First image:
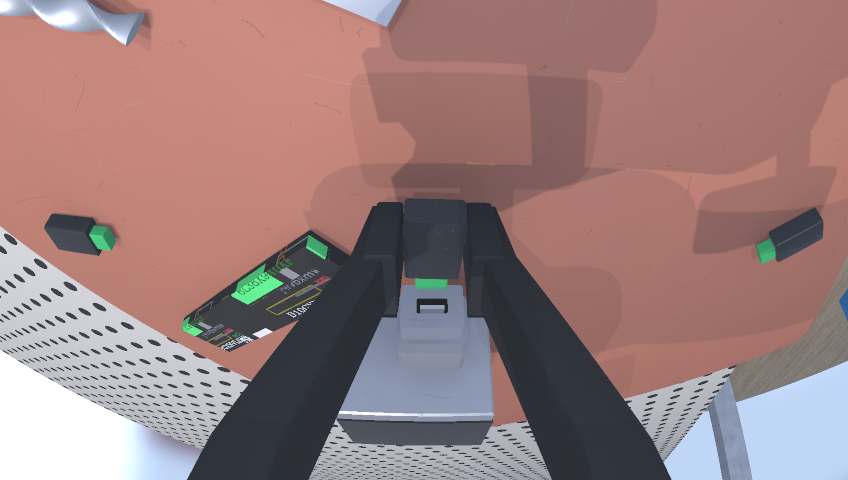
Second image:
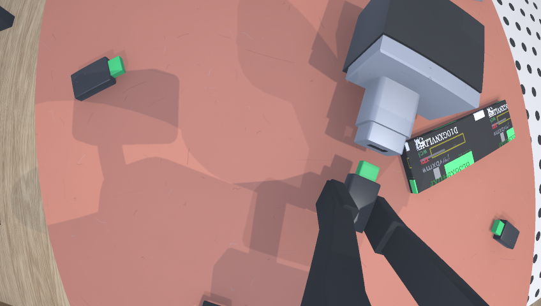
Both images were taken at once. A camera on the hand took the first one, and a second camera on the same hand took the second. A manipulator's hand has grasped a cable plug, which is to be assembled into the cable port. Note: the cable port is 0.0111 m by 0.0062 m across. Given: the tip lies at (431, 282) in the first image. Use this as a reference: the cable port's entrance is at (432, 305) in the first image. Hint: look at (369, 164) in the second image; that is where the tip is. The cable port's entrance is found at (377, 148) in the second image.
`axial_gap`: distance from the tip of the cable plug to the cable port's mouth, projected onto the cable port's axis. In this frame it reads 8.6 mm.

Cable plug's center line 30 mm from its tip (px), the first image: (434, 224)
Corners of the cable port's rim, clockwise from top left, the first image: (416, 298), (447, 298), (447, 313), (416, 313)
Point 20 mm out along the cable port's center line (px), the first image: (432, 274)
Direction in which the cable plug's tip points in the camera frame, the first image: [-0.02, 0.63, 0.78]
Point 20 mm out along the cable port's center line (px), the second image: (366, 184)
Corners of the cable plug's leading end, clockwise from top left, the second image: (359, 160), (363, 160), (380, 167), (375, 167)
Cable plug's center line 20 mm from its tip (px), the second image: (357, 199)
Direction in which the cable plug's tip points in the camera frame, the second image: [0.37, -0.92, 0.08]
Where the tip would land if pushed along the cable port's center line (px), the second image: (374, 149)
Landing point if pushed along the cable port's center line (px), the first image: (431, 295)
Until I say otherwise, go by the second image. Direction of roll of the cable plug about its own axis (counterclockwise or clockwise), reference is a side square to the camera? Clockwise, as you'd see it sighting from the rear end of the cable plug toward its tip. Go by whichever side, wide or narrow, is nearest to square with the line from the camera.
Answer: Clockwise
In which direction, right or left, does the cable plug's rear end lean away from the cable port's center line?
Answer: Left
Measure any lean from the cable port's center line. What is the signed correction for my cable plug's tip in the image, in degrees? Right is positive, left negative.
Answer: -2°
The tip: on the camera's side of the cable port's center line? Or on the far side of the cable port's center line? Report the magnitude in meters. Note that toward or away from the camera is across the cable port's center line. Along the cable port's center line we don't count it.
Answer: Far side, 0.0041 m
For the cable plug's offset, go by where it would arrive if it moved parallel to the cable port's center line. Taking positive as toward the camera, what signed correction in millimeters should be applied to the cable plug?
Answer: +4.1 mm
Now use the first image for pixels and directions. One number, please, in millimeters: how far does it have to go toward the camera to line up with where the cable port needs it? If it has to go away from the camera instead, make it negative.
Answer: +4.4 mm
